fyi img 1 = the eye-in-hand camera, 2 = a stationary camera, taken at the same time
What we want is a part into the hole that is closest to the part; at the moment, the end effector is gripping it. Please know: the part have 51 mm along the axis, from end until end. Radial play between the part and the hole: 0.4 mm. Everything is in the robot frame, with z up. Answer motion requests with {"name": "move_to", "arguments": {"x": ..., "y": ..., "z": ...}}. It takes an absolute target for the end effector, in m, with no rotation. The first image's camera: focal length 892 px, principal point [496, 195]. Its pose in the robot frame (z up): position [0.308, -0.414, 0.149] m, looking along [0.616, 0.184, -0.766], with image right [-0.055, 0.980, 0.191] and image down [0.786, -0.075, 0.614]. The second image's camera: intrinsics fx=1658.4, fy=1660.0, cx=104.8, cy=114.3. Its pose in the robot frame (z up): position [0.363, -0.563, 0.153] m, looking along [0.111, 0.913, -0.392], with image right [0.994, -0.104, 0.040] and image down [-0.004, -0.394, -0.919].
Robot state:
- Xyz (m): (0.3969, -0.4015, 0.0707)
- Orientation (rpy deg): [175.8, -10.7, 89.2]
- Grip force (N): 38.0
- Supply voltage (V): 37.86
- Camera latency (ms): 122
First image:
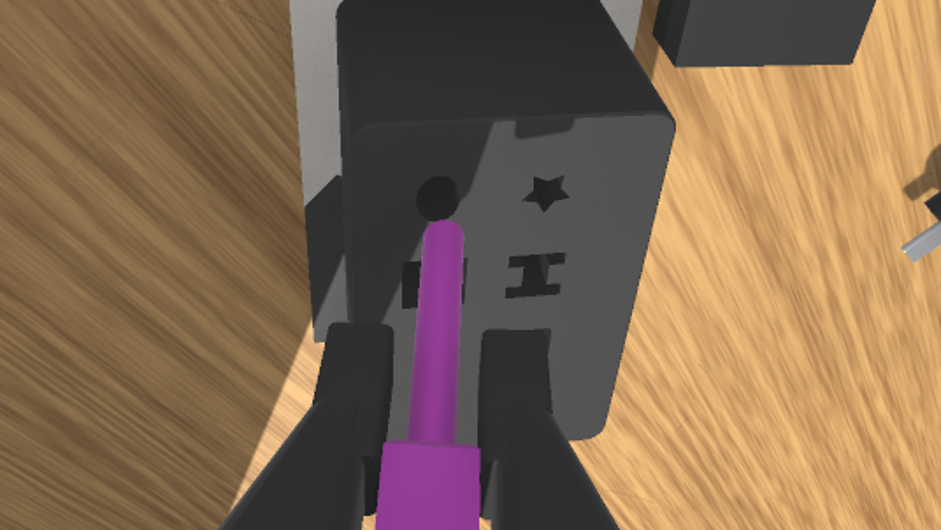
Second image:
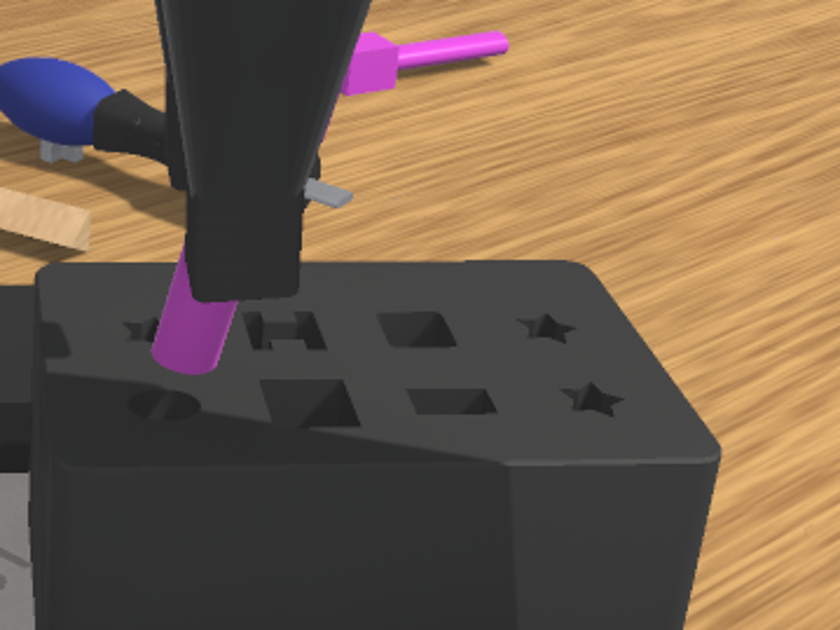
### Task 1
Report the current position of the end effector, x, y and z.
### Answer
(0.3969, -0.4015, 0.0707)
